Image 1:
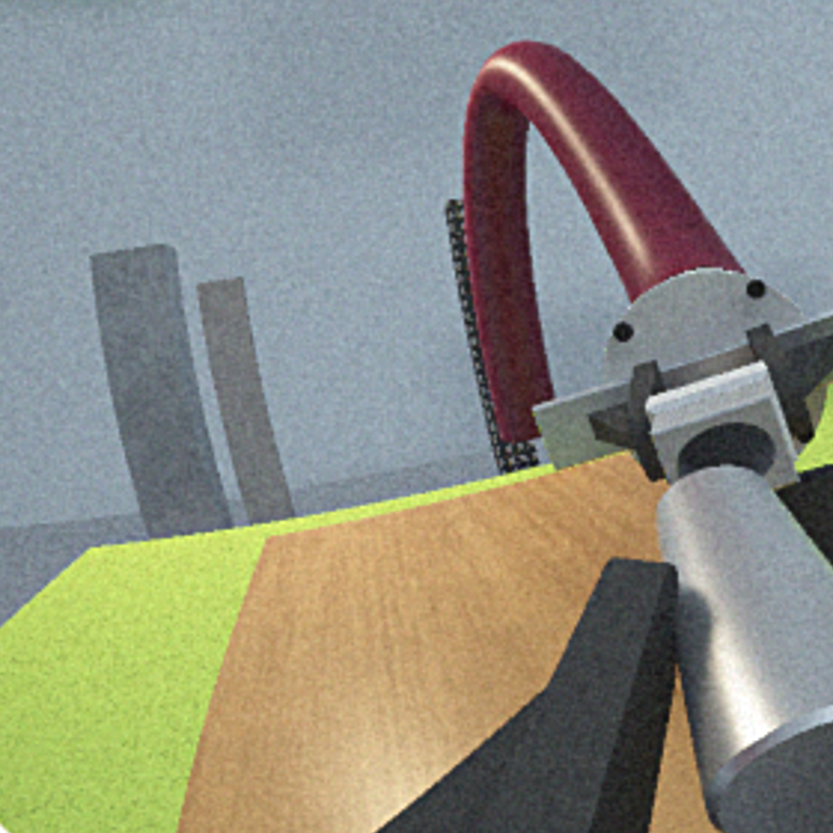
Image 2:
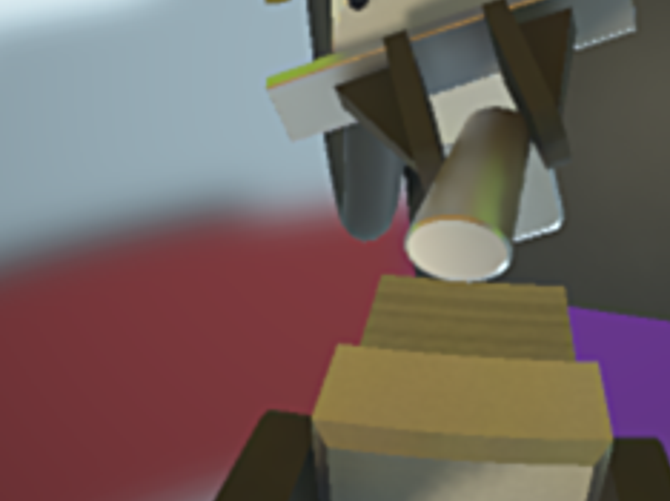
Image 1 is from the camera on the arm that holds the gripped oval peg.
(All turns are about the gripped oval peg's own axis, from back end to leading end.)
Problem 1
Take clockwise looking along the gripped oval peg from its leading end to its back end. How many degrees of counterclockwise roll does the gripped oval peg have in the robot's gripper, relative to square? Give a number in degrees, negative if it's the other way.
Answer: -20
